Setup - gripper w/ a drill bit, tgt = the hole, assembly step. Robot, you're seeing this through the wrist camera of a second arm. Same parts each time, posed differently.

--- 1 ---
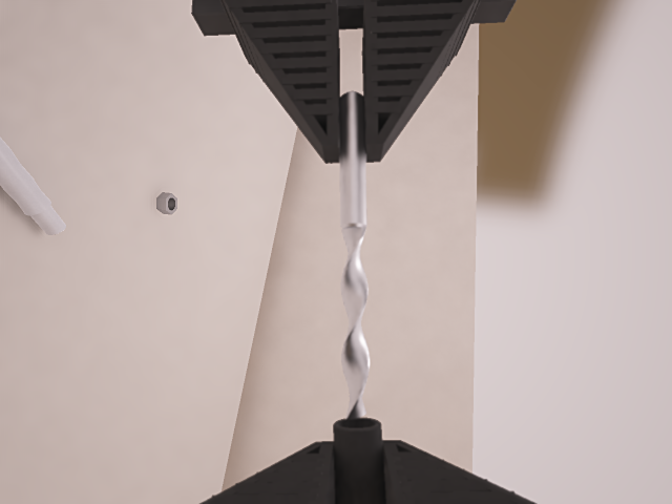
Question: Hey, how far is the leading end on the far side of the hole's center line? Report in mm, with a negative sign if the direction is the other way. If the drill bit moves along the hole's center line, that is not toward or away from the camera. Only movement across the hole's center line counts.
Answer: 1.6
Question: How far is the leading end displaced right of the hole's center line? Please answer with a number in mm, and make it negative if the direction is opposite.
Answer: -0.2
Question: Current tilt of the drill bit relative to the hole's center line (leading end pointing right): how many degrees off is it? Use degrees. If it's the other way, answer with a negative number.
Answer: -1.9
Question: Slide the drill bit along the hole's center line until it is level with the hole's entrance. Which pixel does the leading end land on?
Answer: (356,421)

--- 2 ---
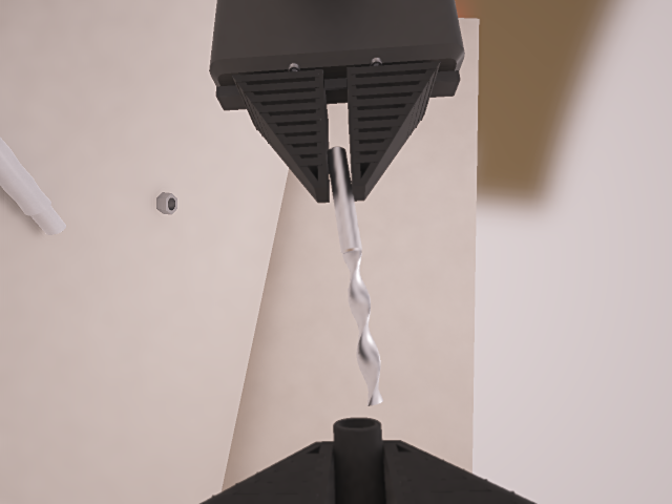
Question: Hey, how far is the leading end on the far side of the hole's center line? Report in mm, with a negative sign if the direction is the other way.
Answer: 23.3
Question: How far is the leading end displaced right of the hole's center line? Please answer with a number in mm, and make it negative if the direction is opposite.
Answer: 5.9
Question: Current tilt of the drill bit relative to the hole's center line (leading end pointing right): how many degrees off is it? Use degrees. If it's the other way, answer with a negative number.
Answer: 6.0
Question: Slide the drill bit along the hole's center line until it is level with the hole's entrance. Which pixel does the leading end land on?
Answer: (375,404)

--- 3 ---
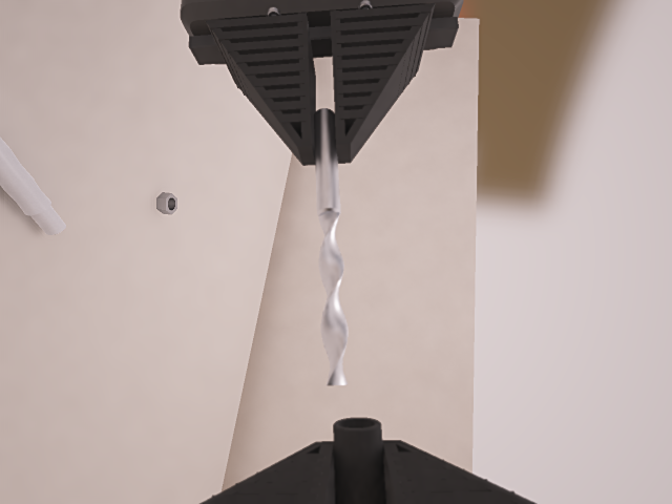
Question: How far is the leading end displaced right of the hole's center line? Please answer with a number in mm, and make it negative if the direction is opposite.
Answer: -5.2
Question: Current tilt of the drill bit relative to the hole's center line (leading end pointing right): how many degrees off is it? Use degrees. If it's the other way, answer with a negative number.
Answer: 1.1
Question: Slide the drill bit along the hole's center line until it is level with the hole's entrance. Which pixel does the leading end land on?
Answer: (338,423)

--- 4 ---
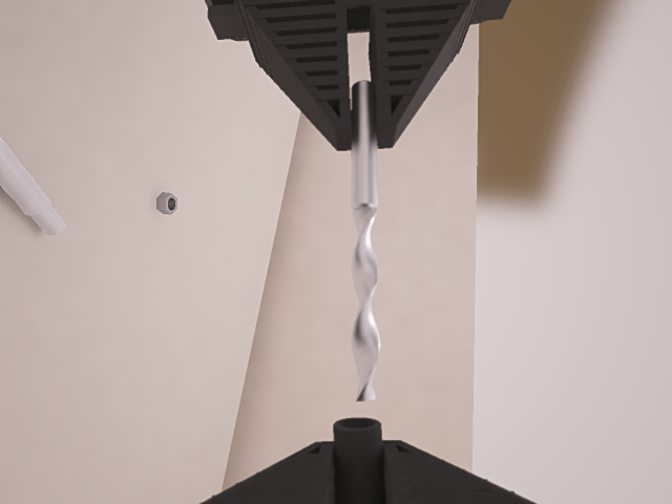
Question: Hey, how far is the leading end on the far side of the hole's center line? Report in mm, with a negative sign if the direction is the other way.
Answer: -3.8
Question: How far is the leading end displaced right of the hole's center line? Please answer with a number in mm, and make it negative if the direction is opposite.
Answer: 2.7
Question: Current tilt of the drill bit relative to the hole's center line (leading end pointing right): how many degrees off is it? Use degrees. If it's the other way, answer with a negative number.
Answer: -2.6
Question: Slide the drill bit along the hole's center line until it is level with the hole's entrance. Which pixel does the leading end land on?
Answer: (367,426)

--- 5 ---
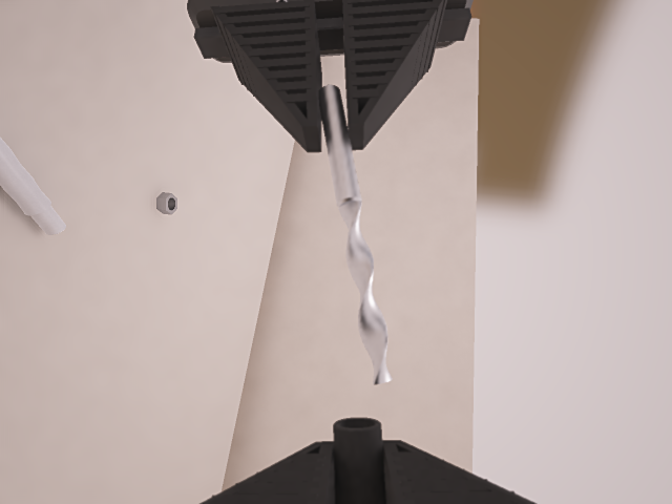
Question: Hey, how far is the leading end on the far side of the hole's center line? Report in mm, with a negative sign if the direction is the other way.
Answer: -1.2
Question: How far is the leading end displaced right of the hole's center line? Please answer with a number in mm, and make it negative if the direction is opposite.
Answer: 7.7
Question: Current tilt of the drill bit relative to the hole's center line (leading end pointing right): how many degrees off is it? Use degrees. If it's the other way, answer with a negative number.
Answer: 7.4
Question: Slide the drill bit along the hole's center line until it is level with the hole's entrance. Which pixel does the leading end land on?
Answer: (385,423)

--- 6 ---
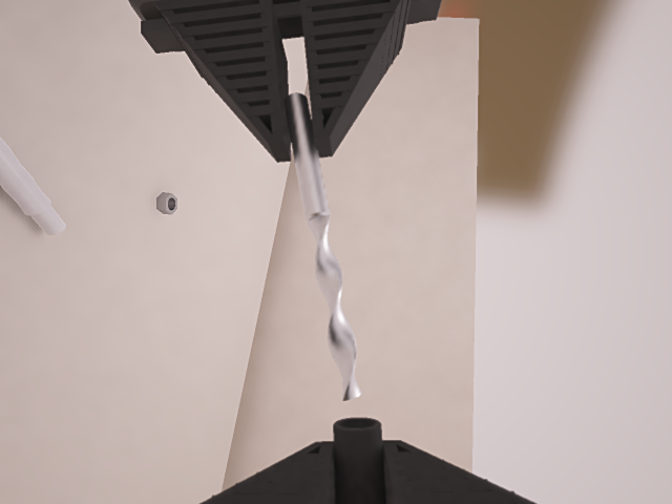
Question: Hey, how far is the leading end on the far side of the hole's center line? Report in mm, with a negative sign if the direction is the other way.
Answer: 1.2
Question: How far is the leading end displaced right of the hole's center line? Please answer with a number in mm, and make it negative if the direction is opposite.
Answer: -1.0
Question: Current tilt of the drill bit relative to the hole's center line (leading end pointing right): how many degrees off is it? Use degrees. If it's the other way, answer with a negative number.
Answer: 9.0
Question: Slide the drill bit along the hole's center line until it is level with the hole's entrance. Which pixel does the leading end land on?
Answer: (353,421)
